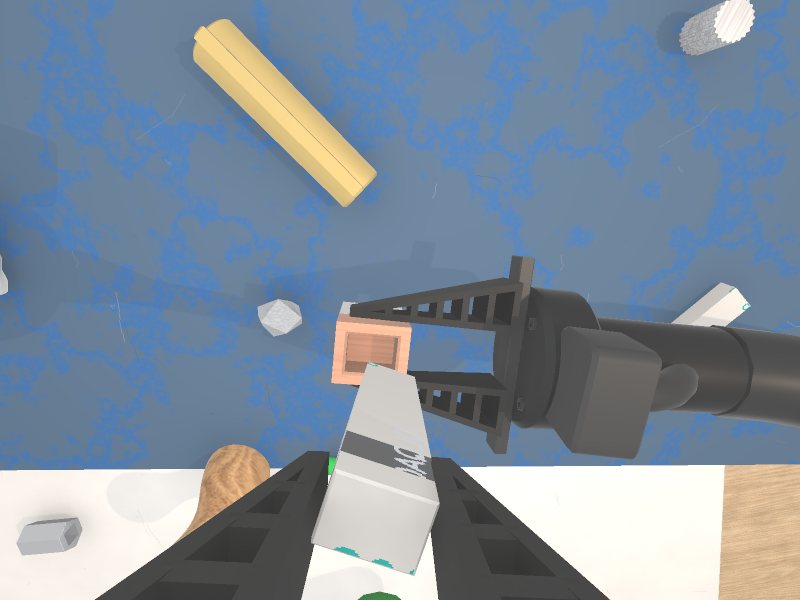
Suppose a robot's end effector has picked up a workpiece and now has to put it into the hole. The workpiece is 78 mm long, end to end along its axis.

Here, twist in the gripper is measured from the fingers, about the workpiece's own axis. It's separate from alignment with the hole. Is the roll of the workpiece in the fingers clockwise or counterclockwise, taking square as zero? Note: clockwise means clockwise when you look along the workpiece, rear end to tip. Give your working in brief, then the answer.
Across its tip, its midline runs from (362, 377) to (408, 393)
Square in the fingers, that would run from (361, 383) to (410, 386)
So it's rolled about 15° clockwise
=> clockwise
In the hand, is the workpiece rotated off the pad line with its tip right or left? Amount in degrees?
1° right
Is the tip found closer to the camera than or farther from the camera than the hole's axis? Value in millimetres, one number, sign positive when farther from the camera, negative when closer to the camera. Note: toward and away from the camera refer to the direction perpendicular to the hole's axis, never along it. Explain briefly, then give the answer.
Tip at (385, 385), hole at (371, 355)
Gap along the axis ≈ 28.0 mm
Pushed straight in, it lands at (382, 360)
Its miss has a component of 6.1 px farther from the camera
Scale that way ≈ 2.51 px/mm
Offset = 6.1 / 2.51 = 2.4 mm
=> 2.4
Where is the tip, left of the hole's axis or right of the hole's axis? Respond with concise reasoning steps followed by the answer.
Tip at (385, 385), hole at (371, 355)
Gap along the axis ≈ 28.0 mm
Pushed straight in, it lands at (382, 360)
Its miss has a component of 10.5 px right
Scale that way ≈ 2.6 px/mm
Offset = 10.5 / 2.6 = 4.0 mm
=> right
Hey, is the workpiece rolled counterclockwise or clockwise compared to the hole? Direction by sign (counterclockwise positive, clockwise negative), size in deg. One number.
-13
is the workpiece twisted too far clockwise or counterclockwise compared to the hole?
clockwise
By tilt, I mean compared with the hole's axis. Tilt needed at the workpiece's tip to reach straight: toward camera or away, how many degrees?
Toward, 6°
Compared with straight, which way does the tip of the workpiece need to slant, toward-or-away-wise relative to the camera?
Toward the camera
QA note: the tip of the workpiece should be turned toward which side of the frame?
Left
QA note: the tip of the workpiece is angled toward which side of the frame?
Right
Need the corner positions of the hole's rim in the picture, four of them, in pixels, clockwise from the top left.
(347, 334), (398, 338), (394, 376), (344, 372)
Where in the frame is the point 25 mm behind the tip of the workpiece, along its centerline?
(383, 409)
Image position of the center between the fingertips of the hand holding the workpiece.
(378, 473)
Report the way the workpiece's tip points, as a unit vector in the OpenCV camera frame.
[-0.01, -0.05, 1.00]
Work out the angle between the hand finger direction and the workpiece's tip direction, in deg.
2
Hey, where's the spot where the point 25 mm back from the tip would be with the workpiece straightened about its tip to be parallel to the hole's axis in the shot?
(390, 417)
